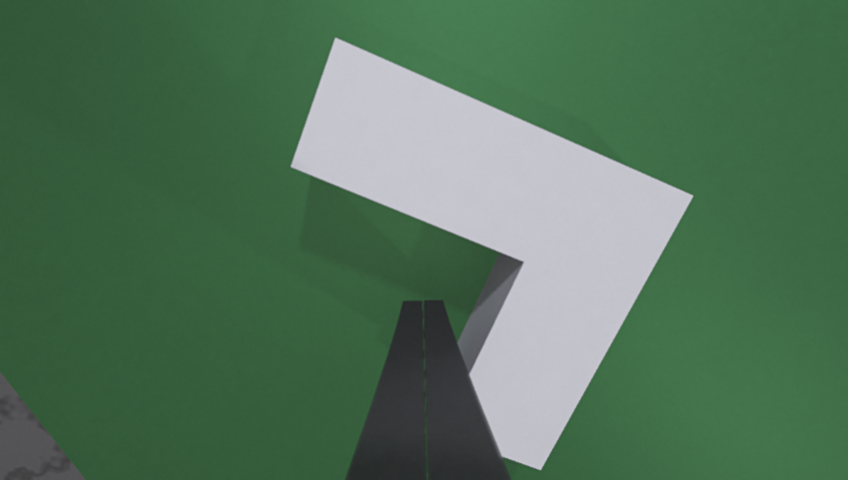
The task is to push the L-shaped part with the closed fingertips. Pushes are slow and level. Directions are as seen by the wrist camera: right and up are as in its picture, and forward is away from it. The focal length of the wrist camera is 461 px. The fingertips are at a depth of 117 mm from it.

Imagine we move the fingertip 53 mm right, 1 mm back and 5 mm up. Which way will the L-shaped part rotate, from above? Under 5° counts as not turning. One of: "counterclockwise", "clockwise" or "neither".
counterclockwise
